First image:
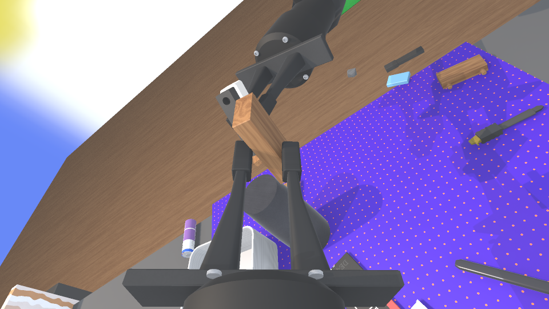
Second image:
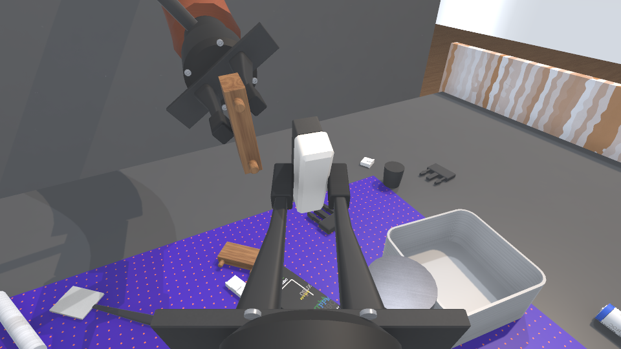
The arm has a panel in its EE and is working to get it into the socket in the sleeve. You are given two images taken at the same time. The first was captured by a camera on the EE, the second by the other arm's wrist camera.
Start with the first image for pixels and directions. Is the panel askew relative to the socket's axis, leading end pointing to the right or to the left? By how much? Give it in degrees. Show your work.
Leading end at (267, 119)
30 mm back along its center line: (267, 151)
If it were straight, that would be at (253, 138)
The difference has a component of 12.6 px to the right
At about 1.68 px/mm, that's 12.6 / 1.68 = 7.5 mm
Its tail end leans asin(7.5 / 30) = 14° that way, so its leading end points to the left
Answer: 14° left
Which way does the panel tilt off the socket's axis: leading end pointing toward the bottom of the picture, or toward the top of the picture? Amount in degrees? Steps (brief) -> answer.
Leading end at (267, 119)
30 mm back along its center line: (267, 151)
If it were straight, that would be at (253, 138)
The difference has a component of 12.9 px toward the bottom of the picture
At about 1.56 px/mm, that's 12.9 / 1.56 = 8.3 mm
Its tail end leans asin(8.3 / 30) = 16° that way, so its leading end points toward the top of the picture
Answer: 16° up
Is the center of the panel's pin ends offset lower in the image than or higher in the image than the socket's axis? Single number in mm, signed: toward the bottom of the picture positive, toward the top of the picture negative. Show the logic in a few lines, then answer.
Leading end at (267, 119), socket at (240, 125)
Gap along the axis ≈ 13.5 mm
Pushed straight in, it lands at (273, 112)
Its miss has a component of 15.9 px toward the top of the picture
Scale that way ≈ 1.31 px/mm
Offset = 15.9 / 1.31 = 12.1 mm
Answer: -12.1
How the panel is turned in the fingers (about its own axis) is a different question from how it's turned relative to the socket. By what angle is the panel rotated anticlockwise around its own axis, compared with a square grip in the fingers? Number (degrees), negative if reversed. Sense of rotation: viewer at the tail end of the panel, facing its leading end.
31
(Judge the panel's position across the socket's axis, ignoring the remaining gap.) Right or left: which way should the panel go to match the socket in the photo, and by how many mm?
Left, 24.8 mm
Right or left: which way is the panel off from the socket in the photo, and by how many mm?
Right, 24.8 mm
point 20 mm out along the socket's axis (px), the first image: (230, 136)
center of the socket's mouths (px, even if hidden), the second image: (302, 151)
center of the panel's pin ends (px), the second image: (248, 141)
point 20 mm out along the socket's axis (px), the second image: (294, 123)
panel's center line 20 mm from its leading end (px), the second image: (241, 125)
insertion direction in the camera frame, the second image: [0.25, 0.82, -0.51]
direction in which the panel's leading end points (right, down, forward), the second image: [0.34, 0.56, -0.76]
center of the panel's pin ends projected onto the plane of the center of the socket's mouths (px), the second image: (251, 161)
